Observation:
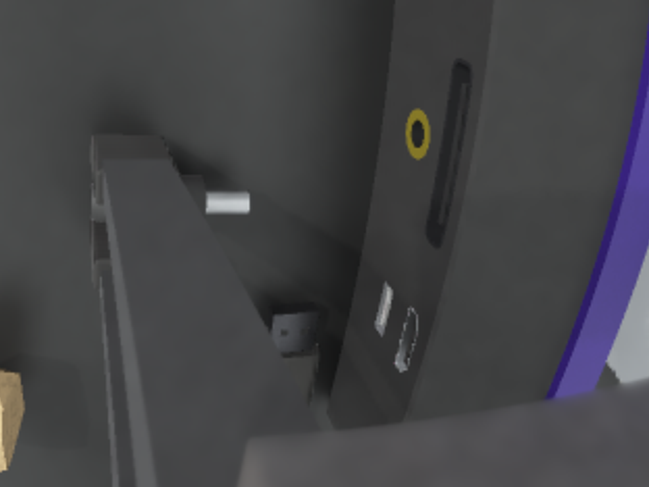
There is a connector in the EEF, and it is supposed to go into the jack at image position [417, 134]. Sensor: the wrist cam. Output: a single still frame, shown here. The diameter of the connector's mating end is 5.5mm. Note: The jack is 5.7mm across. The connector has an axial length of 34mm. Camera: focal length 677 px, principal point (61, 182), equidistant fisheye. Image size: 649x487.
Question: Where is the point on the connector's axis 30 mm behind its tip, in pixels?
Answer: (110, 201)
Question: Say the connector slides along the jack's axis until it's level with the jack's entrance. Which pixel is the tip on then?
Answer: (381, 197)
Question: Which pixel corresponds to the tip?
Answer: (250, 201)
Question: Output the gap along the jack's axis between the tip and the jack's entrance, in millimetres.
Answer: 31.5 mm
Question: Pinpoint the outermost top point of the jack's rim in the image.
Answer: (417, 119)
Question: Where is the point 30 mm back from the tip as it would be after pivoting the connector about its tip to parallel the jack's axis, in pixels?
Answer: (110, 204)
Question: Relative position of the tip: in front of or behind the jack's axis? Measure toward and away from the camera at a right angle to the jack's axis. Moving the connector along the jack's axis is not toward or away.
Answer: behind
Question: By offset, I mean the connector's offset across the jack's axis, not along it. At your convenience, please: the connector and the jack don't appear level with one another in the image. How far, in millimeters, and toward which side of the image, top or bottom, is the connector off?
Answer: Toward the bottom, 13.4 mm
